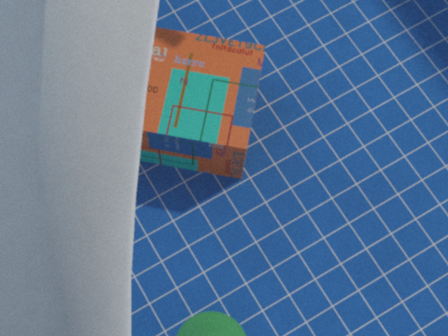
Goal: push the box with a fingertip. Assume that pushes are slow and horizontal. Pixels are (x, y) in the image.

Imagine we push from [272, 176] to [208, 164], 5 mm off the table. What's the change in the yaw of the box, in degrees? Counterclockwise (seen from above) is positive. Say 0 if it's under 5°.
-31

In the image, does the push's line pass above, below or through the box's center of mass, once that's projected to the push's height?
Below it

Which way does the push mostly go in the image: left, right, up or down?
left
